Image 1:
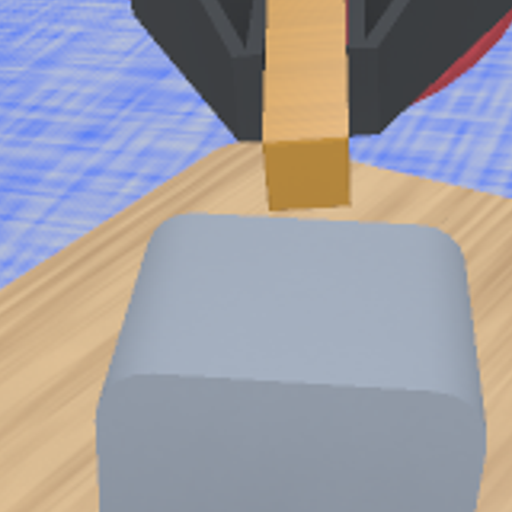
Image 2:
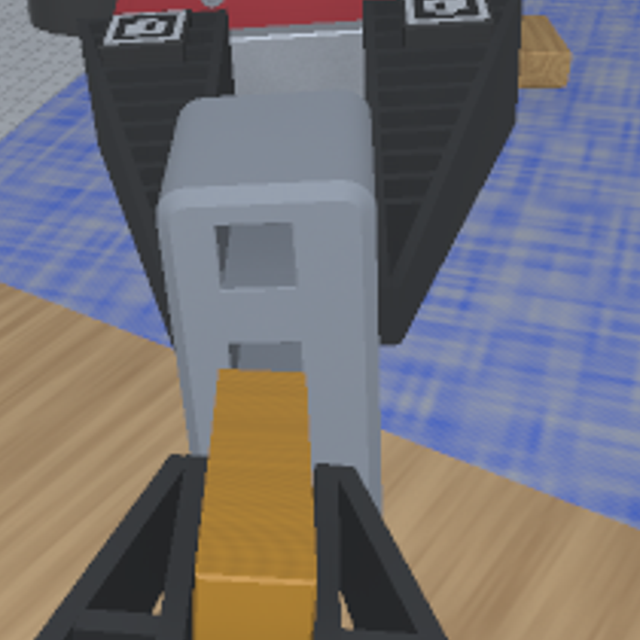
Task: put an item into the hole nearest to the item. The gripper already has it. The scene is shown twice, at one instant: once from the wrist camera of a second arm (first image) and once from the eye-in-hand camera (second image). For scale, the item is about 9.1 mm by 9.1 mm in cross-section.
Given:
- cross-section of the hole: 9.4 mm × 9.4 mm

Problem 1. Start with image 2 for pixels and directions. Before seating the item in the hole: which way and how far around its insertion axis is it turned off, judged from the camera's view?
clockwise 6°

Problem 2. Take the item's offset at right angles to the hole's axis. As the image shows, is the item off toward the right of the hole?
Yes

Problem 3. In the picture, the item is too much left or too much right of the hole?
Too much right

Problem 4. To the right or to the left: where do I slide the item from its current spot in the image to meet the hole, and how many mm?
To the left, 2 mm

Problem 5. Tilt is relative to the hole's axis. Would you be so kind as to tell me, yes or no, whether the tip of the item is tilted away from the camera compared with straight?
Yes

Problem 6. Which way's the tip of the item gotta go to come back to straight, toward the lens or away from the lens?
Toward

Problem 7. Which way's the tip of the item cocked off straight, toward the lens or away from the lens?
Away
